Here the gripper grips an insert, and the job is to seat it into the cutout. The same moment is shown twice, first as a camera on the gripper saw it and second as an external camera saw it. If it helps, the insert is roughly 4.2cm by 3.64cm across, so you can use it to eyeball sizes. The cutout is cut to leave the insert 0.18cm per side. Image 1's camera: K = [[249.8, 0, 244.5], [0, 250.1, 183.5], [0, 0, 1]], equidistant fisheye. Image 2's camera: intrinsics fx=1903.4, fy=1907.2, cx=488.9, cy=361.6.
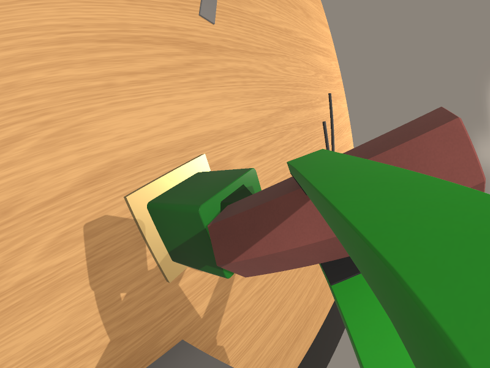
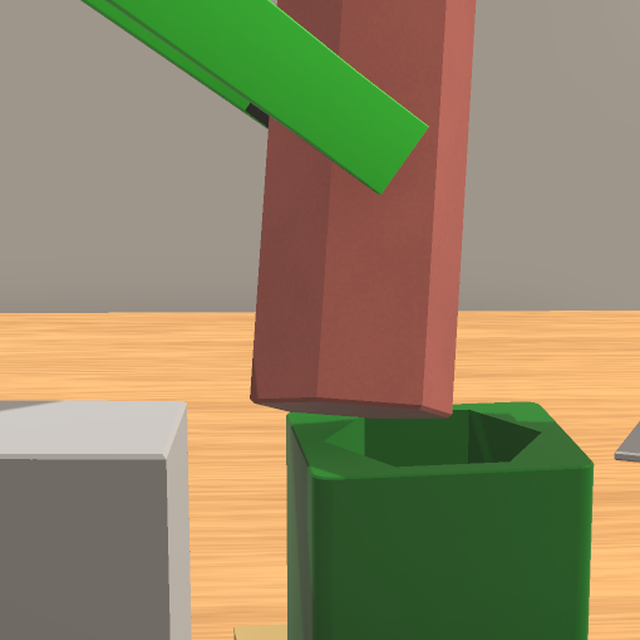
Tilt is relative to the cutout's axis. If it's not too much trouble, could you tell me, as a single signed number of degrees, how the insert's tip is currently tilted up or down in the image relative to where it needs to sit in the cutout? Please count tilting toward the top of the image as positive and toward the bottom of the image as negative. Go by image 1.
-19°

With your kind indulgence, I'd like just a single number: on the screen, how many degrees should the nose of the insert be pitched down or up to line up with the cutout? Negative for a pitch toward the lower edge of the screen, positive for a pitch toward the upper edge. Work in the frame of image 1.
+19°

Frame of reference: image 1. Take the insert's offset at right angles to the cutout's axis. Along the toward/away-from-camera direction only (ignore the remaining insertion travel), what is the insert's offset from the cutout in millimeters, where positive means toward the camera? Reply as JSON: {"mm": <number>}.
{"mm": 12.6}

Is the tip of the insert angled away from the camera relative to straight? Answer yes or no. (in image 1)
yes

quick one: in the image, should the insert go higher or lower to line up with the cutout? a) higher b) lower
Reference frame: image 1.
a

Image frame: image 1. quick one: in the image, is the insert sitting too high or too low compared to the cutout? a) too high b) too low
b

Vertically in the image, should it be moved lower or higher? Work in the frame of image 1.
Higher

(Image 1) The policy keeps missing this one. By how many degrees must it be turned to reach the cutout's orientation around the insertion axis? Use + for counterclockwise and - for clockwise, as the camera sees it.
-2°
